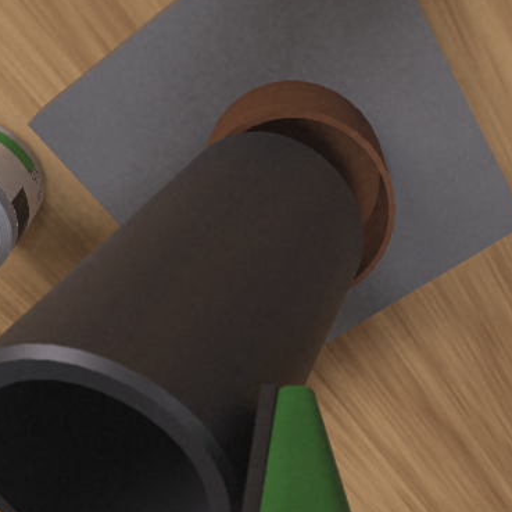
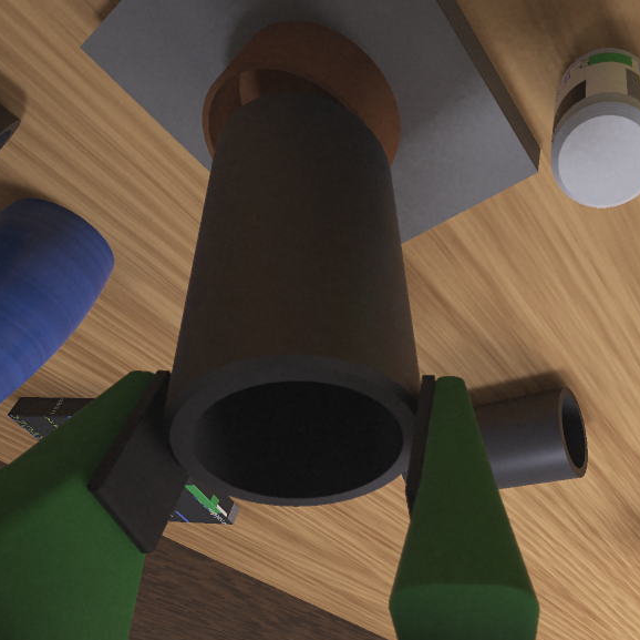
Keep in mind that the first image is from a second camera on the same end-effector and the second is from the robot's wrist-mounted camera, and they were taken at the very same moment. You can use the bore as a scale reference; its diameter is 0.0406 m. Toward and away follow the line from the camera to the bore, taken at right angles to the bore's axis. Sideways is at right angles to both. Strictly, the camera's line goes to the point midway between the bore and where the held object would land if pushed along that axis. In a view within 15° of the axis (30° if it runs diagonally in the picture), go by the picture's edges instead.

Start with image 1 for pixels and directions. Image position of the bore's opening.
(296, 215)
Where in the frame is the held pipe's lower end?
(270, 230)
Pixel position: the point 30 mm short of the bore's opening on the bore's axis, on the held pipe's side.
(299, 279)
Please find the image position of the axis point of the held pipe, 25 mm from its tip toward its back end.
(230, 287)
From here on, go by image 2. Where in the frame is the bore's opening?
(294, 157)
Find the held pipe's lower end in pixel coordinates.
(307, 180)
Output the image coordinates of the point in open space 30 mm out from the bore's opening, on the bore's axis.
(252, 231)
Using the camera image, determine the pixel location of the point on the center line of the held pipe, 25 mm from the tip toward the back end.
(306, 244)
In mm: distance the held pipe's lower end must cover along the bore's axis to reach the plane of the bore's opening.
9 mm
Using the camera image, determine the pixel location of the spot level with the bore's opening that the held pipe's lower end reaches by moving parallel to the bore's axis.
(317, 160)
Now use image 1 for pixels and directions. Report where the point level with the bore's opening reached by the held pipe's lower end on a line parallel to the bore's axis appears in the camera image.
(271, 214)
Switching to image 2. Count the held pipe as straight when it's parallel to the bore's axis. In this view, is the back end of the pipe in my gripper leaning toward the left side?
No
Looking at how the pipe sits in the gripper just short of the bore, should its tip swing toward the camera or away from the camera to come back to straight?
Its tip should swing 10.5° toward the camera.
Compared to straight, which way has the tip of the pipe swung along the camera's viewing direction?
Away from the camera
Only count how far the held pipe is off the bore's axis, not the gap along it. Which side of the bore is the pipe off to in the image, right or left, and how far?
Right, 5 mm
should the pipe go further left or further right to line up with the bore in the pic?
further left
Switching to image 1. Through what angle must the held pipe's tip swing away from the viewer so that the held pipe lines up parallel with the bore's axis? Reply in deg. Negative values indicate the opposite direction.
1.4
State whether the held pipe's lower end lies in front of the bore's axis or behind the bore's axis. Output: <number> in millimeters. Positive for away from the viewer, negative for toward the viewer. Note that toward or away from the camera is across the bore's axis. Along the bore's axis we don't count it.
0
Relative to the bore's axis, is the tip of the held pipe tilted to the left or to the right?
Right
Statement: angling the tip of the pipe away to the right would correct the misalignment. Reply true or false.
false
